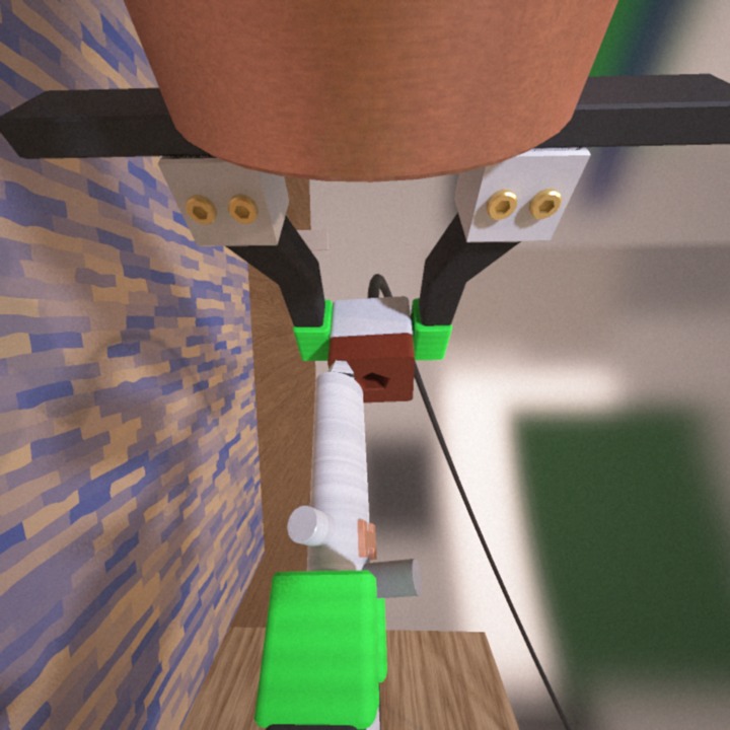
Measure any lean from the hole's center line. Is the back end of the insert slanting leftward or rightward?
It slants rightward.
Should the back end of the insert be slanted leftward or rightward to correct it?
It should be slanted leftward.
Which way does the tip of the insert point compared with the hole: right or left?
Left
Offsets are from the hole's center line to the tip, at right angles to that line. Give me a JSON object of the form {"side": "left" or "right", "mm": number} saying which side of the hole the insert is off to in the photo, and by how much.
{"side": "left", "mm": 9.4}
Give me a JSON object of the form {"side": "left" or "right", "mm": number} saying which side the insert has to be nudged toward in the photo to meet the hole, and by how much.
{"side": "right", "mm": 9.4}
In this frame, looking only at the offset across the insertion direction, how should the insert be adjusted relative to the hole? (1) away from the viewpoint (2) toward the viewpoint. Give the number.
1
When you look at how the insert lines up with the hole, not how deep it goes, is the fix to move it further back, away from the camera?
Yes
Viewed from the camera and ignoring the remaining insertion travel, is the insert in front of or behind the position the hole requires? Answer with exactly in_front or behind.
in_front
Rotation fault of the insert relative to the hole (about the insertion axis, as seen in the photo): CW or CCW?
CCW
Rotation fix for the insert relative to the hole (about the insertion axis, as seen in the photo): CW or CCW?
CW
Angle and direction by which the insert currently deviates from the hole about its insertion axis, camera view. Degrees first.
17° counterclockwise
